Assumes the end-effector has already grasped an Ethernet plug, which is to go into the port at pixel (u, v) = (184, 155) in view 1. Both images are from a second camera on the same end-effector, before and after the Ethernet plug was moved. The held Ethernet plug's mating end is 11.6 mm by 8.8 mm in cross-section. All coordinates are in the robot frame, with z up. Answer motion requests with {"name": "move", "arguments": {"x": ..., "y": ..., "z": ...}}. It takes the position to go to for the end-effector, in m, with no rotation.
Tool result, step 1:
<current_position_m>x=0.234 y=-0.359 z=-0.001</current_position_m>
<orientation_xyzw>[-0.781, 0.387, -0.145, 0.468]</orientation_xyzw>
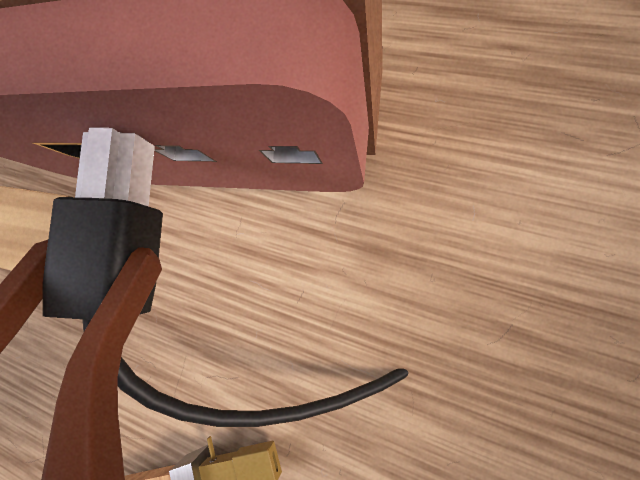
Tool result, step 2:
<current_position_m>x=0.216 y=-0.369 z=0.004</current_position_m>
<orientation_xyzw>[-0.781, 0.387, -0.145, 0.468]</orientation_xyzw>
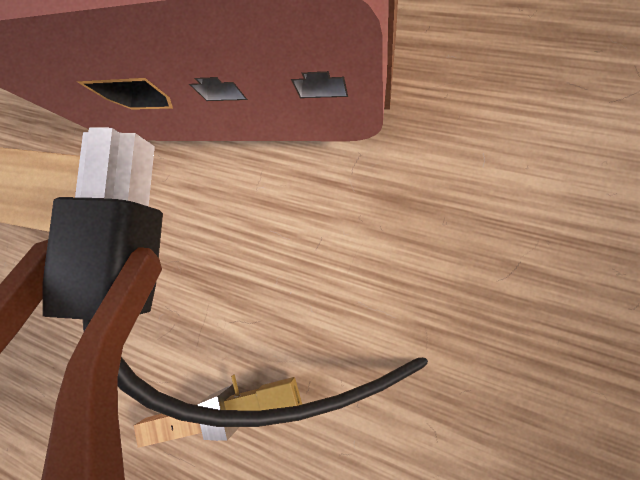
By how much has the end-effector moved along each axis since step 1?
x=-0.018 y=-0.010 z=0.005
